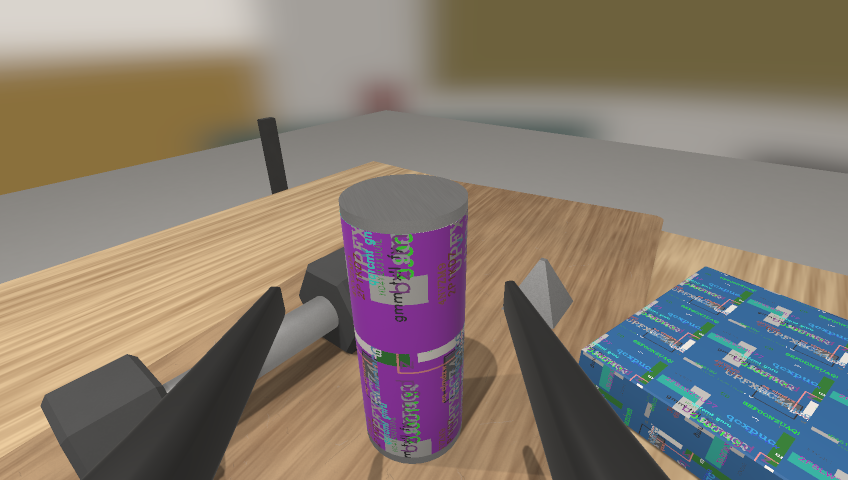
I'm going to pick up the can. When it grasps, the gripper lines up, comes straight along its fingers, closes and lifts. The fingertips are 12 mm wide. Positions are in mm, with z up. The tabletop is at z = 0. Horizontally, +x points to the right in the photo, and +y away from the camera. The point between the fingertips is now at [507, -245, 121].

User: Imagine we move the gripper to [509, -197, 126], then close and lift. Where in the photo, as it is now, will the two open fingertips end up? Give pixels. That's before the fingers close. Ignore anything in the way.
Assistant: [321, 219] and [490, 215]

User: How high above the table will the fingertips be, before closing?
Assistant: 126 mm

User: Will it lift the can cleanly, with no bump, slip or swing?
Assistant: Yes.

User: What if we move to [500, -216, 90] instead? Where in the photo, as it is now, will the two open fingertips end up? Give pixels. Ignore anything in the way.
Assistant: [299, 319] and [468, 315]

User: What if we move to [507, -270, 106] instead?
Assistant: [266, 396] and [515, 390]
